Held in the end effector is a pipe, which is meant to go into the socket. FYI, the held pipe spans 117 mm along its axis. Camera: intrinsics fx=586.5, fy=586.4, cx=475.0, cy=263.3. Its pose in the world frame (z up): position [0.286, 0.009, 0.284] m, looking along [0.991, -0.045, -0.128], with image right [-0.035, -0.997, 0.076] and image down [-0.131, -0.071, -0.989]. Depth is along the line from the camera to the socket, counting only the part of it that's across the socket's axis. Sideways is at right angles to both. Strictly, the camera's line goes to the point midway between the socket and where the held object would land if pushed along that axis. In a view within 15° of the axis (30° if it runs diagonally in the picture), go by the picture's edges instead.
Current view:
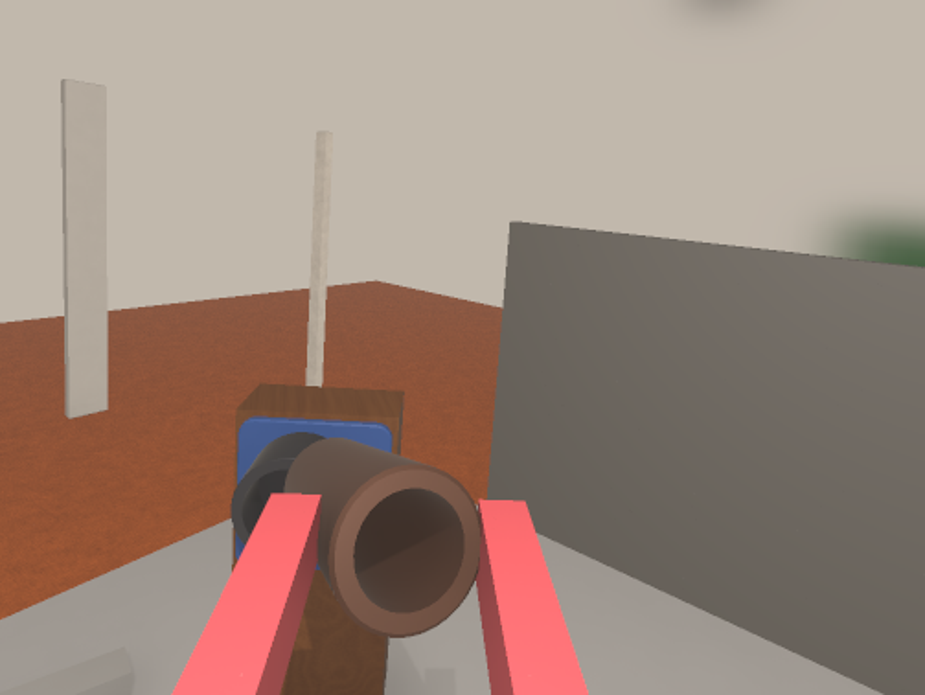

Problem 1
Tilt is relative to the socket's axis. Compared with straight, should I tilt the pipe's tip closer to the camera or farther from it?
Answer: Closer to the camera.
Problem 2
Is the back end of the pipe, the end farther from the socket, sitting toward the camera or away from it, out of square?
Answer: Toward the camera
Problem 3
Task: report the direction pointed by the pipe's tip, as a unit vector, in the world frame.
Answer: [0.88, 0.32, -0.35]
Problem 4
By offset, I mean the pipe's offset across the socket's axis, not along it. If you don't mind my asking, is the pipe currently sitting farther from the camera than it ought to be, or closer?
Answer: closer
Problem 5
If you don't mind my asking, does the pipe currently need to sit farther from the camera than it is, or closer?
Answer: farther
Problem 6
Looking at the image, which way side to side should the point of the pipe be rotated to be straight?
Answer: Right
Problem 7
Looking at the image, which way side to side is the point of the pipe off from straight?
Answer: Left
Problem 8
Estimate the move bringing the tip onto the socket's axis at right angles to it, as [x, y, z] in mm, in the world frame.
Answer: [-0.4, 20.1, -18.3]
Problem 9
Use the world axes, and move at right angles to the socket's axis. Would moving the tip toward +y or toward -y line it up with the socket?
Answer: +y
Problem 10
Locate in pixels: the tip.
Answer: (332, 485)
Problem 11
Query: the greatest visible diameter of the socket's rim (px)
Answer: 92
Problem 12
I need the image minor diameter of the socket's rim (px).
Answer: 84
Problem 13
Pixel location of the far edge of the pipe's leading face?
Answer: (316, 533)
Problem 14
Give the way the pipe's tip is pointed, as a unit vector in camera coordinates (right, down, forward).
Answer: [-0.38, 0.21, 0.90]
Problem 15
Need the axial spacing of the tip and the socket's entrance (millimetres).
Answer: 9
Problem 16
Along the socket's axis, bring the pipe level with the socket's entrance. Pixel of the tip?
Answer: (336, 474)
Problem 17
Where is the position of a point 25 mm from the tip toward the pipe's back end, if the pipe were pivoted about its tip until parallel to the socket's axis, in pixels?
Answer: (320, 518)
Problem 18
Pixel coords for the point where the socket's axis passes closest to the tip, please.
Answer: (282, 524)
